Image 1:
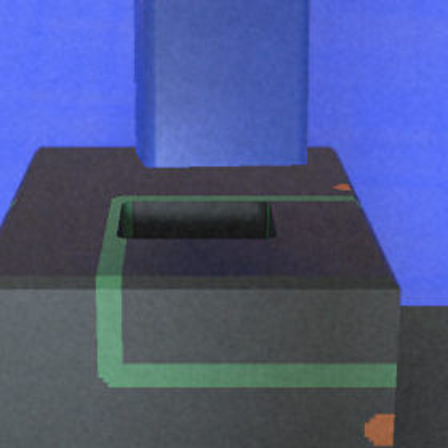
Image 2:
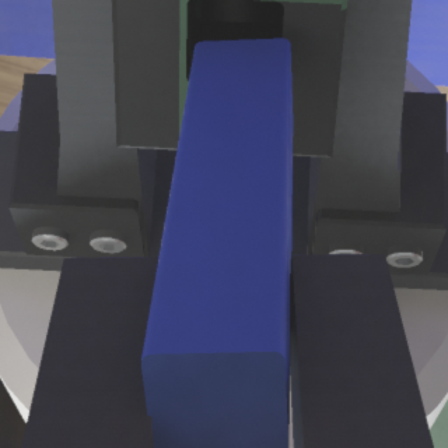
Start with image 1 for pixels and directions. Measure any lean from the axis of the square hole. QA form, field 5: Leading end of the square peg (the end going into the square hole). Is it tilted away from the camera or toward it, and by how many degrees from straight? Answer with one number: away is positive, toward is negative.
-6°
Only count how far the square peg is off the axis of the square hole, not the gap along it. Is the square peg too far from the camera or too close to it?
Too close to the camera, by 2.1 mm.
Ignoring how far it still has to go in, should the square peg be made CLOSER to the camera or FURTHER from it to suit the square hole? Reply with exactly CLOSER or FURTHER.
FURTHER
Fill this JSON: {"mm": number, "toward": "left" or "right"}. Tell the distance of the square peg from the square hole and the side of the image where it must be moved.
{"mm": 1.3, "toward": "left"}
